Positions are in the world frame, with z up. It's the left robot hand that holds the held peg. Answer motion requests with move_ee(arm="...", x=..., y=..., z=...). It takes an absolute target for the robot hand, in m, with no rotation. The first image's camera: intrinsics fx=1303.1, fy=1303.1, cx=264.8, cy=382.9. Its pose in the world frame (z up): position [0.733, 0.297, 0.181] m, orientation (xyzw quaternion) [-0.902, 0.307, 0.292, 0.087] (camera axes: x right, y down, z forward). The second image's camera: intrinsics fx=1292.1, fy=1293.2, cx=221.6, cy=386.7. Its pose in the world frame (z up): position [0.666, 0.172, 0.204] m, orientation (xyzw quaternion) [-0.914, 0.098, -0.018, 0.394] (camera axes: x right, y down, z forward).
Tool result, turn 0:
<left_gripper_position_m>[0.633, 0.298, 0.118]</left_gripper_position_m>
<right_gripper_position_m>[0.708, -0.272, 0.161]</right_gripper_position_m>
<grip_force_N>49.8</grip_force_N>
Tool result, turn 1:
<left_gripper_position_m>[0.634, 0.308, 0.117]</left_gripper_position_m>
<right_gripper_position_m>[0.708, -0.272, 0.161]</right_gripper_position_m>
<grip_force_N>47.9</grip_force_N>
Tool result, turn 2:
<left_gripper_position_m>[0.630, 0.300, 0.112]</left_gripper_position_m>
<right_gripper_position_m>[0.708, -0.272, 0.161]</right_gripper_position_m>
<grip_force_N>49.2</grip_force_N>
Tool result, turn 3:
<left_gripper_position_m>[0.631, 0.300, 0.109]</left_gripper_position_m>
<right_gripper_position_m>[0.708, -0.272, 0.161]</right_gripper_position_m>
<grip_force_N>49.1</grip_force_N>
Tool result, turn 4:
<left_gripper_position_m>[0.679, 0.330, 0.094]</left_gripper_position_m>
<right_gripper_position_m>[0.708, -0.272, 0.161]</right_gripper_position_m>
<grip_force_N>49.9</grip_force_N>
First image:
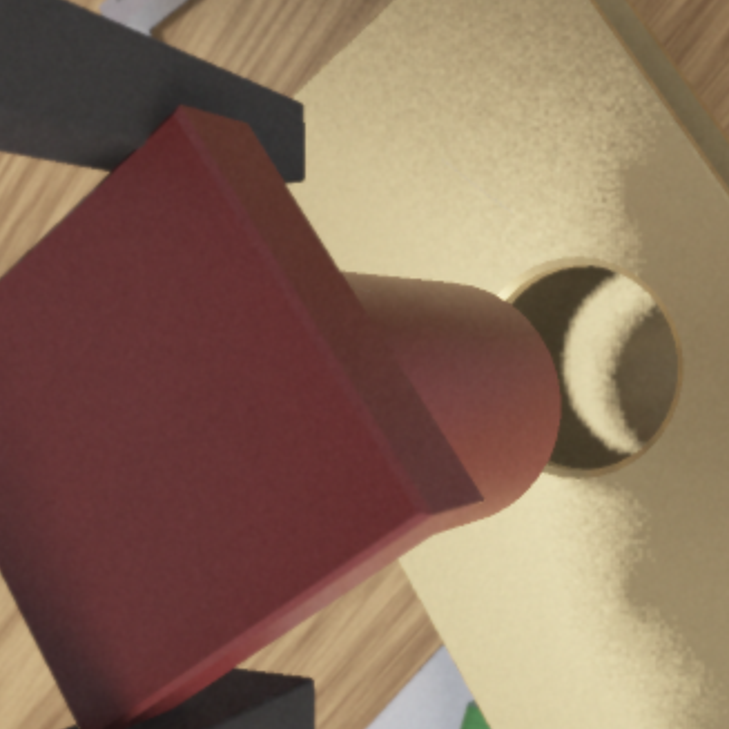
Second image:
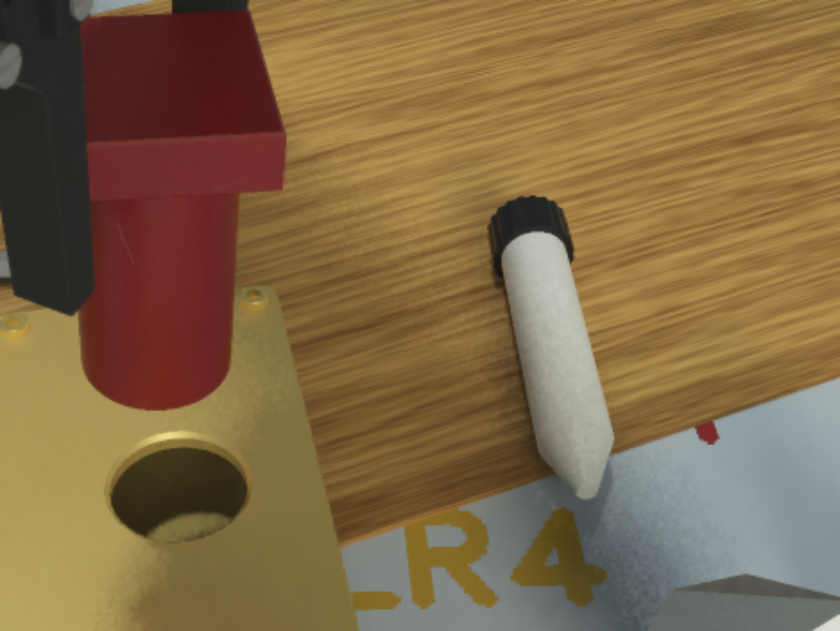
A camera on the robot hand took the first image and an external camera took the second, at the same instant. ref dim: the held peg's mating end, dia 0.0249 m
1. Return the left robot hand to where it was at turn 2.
move_ee(arm="left", x=0.630, y=0.300, z=0.112)
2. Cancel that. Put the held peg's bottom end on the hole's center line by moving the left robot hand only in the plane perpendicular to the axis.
move_ee(arm="left", x=0.681, y=0.333, z=0.094)
